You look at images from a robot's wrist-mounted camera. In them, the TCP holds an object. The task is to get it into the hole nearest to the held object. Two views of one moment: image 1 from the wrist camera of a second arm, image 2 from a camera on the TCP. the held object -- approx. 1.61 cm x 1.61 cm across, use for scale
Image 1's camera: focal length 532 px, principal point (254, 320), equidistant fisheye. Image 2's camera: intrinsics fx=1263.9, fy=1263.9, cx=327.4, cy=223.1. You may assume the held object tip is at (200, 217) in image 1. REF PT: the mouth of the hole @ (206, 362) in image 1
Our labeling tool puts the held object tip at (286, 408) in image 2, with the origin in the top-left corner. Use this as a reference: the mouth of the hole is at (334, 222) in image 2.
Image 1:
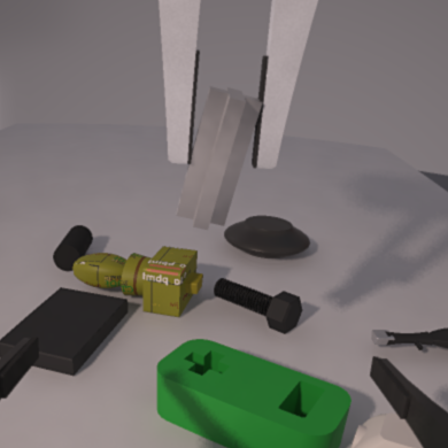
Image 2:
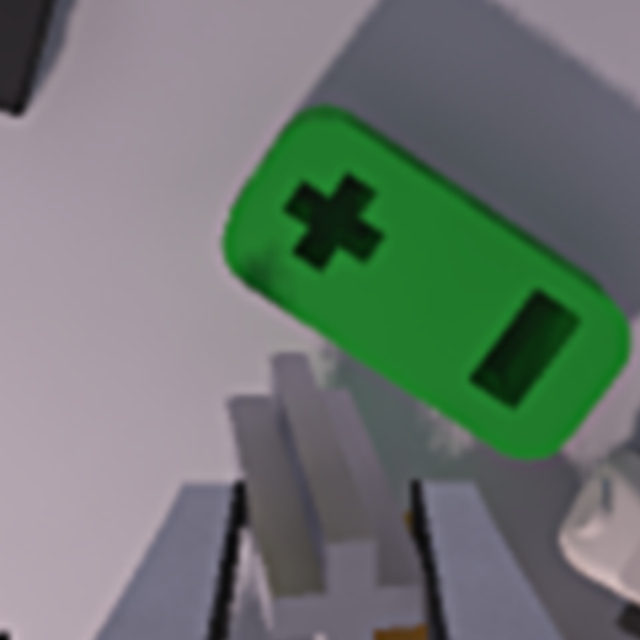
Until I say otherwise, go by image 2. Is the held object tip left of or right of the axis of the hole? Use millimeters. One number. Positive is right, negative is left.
-6.5
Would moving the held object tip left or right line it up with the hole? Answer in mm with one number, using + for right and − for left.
6.5
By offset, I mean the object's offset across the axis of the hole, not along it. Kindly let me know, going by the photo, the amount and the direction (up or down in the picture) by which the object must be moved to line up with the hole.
Up, 10.9 mm
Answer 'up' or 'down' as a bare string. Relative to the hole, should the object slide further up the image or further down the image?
up
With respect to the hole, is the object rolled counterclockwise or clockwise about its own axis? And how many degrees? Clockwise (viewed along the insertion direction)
counterclockwise, 34°
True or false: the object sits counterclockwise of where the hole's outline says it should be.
True.
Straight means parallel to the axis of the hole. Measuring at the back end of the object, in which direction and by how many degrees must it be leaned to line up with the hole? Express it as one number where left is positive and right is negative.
+10°
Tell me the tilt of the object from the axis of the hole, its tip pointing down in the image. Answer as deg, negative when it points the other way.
-7
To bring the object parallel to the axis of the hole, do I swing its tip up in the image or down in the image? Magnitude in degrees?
down, 7°
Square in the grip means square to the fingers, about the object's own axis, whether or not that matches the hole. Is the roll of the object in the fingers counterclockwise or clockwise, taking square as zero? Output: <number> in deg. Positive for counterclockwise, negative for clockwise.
-1
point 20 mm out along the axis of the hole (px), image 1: (209, 319)
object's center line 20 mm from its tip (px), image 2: (312, 489)
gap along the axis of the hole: 63.8 mm
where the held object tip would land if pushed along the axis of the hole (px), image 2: (298, 282)
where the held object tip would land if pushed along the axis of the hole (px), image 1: (191, 377)
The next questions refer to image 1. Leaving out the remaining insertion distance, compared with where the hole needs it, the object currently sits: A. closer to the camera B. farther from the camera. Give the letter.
A
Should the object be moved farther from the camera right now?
Yes
